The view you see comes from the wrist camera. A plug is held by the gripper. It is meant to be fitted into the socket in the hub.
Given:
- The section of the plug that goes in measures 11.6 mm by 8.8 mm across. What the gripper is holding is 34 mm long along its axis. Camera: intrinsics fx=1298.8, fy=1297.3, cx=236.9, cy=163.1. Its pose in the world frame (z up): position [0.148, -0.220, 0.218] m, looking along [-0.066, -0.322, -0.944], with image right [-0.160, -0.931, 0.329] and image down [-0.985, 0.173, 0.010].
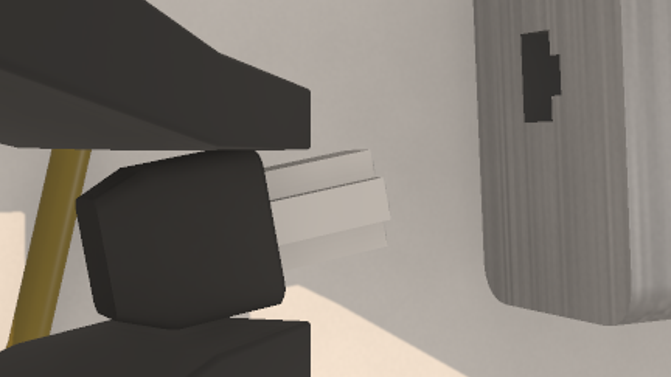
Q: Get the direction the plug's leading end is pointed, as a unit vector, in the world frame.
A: [0.02, -1.00, -0.01]
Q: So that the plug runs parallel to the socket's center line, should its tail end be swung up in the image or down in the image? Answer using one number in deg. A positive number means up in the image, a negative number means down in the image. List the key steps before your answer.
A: Leading end at (368, 196)
30 mm back along its center line: (130, 250)
If it were straight, that would be at (125, 213)
The difference has a component of 37.3 px down in the image
At about 8.88 px/mm, that's 37.3 / 8.88 = 4.2 mm
Its tail end leans asin(4.2 / 30) = 8° that way, so its leading end points up in the image
=> 8
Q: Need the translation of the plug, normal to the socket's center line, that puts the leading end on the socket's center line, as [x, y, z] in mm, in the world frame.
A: [13.8, -1.7, -5.9]
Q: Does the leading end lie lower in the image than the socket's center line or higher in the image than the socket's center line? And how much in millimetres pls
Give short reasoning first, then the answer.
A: Leading end at (368, 196), socket at (536, 77)
Gap along the axis ≈ 27.6 mm
Pushed straight in, it lands at (566, 183)
Its miss has a component of 108.0 px down in the image
Scale that way ≈ 7.75 px/mm
Offset = 108.0 / 7.75 = 13.9 mm
=> Lower, 13.9 mm
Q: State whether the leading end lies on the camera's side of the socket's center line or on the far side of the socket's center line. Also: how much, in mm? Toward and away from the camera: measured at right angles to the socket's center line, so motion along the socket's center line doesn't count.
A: Camera's side, 5.7 mm
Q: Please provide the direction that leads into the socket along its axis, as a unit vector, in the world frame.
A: [-0.12, -0.99, 0.00]
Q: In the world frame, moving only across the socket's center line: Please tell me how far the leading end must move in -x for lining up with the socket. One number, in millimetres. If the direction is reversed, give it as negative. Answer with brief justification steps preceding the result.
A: Move down in the image ≈ -13.9 mm, along [-0.99, 0.12, 0.01]
Move away from the camera ≈ 5.7 mm, along [-0.01, 0.00, -1.00]
x: -13.9 × -0.99 + 5.7 × -0.01 = 13.7 mm
=> -13.7
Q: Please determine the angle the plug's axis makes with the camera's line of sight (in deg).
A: 65°
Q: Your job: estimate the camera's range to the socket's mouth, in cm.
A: 17.5 cm
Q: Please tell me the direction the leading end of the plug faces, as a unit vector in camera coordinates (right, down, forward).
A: [0.92, -0.19, 0.33]
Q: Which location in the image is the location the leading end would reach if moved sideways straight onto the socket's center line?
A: (343, 83)
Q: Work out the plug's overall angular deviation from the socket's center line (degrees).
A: 8°
